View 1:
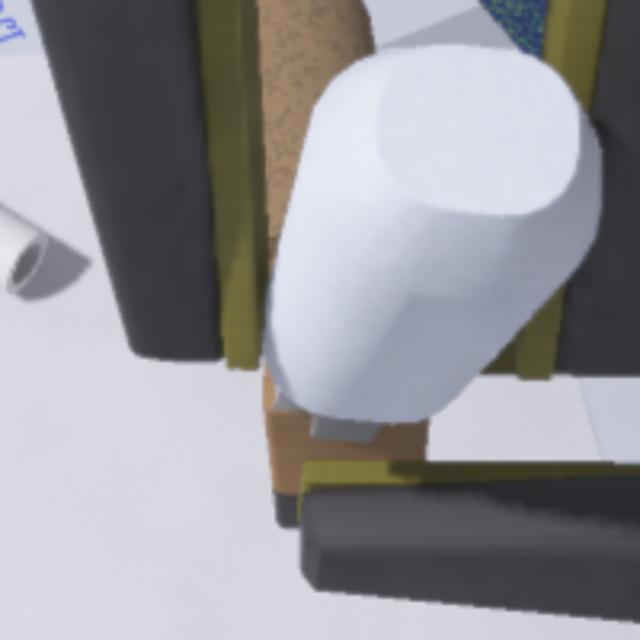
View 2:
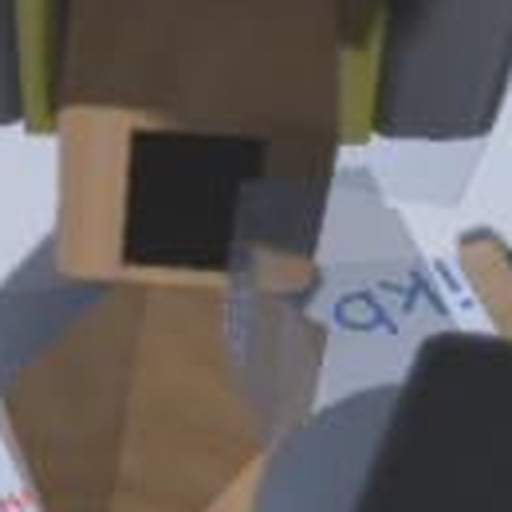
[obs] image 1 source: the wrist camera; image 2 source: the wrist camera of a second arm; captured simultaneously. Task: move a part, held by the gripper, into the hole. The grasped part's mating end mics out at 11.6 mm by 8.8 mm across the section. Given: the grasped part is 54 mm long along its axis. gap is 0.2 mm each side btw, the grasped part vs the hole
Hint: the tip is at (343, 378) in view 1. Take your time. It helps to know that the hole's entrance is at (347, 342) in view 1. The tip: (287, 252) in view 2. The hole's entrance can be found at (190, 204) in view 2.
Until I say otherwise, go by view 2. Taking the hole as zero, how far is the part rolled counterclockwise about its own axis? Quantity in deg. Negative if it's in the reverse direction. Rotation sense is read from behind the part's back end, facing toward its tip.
-1.8

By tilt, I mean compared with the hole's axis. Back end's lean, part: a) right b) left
a

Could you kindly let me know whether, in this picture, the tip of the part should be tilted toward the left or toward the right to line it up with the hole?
The tip should be tilted toward the right.

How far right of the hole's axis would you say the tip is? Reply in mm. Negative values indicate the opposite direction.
5.1

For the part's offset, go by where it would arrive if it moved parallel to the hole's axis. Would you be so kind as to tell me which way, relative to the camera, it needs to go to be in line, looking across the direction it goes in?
Toward the camera

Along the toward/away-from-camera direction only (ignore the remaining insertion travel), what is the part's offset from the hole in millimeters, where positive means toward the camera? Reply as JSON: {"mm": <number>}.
{"mm": -0.6}

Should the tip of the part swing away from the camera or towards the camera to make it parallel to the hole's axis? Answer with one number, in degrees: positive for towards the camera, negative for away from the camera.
6.9

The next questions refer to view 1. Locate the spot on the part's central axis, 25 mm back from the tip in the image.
(388, 295)

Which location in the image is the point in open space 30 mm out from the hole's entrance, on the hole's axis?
(344, 115)

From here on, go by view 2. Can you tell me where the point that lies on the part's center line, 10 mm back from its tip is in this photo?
(353, 400)

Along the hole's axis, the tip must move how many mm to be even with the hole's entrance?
2.4 mm

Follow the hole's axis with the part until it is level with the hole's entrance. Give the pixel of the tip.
(288, 214)

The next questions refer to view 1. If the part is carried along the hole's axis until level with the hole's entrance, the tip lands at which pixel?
(344, 392)
